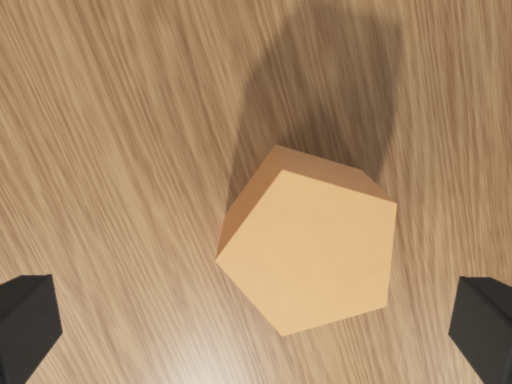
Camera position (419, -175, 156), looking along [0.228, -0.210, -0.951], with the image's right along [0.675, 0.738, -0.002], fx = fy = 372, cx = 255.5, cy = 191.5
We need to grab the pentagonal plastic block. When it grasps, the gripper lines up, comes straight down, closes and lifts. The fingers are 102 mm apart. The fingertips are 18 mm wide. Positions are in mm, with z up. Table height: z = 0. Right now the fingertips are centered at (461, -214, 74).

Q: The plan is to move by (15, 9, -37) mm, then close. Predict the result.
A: It's held firmly, and lifts cleanly.

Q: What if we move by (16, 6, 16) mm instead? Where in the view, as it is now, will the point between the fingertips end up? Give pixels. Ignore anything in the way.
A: (322, 376)

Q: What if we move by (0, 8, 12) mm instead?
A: (280, 316)
